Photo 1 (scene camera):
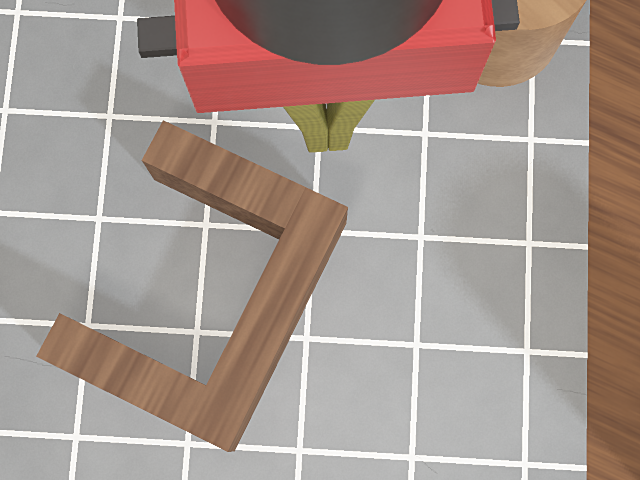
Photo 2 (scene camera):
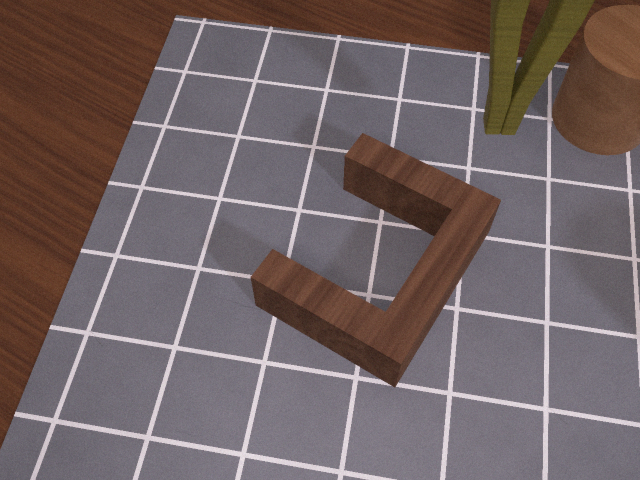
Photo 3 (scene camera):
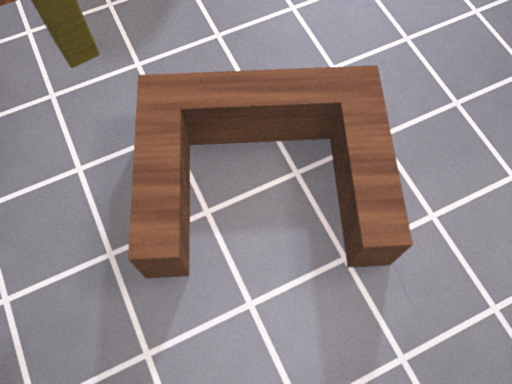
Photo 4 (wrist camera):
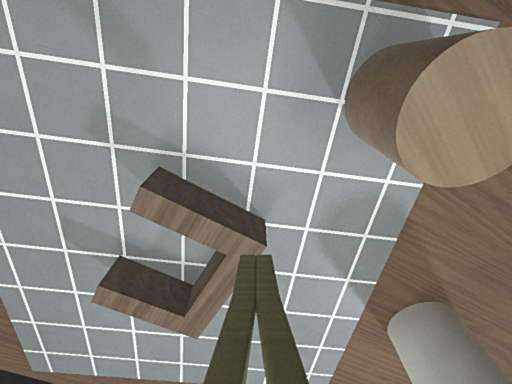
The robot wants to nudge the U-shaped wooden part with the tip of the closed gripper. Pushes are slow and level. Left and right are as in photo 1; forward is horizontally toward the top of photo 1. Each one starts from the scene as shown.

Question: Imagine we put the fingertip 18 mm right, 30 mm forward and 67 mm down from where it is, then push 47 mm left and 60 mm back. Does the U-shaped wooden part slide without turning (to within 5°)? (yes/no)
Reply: yes

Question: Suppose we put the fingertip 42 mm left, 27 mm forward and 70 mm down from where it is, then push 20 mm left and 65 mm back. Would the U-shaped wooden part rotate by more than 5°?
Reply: Yes.

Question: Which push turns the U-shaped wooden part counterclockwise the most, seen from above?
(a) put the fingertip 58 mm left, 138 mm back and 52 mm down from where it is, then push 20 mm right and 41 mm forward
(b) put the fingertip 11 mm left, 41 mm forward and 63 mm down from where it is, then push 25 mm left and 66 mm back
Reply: (a)
